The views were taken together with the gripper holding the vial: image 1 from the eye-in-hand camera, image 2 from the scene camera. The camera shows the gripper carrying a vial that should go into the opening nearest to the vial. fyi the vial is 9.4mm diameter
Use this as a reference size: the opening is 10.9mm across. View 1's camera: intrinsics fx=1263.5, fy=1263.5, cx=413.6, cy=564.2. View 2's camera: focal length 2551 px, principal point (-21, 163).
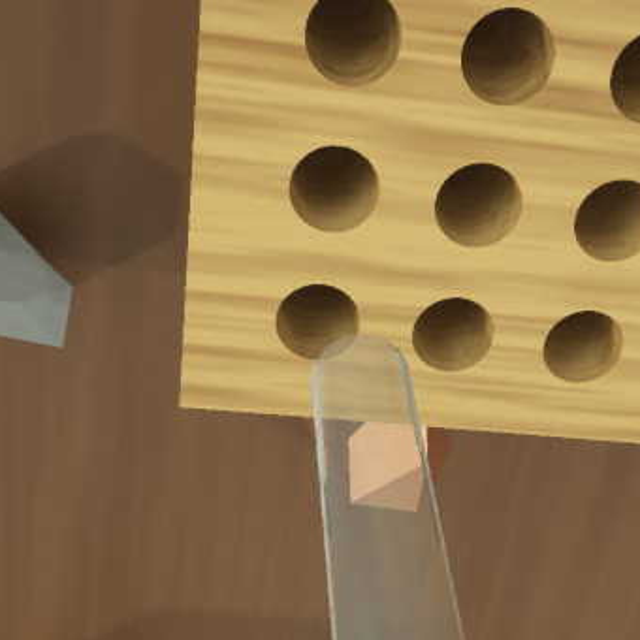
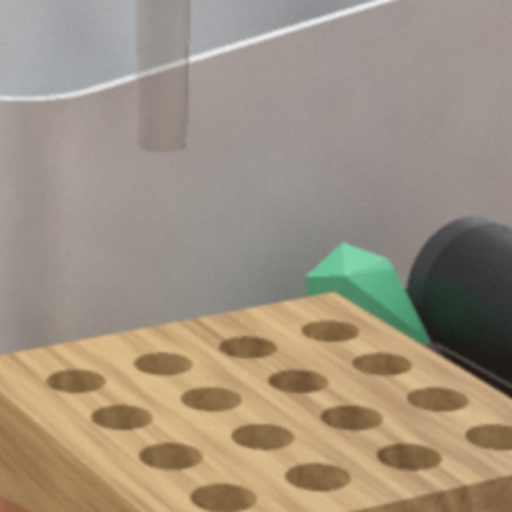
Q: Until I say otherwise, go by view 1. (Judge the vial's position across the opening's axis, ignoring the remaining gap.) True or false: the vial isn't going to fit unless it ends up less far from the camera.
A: True
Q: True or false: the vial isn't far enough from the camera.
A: False
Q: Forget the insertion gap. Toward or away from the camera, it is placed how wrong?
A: Too far away from the camera
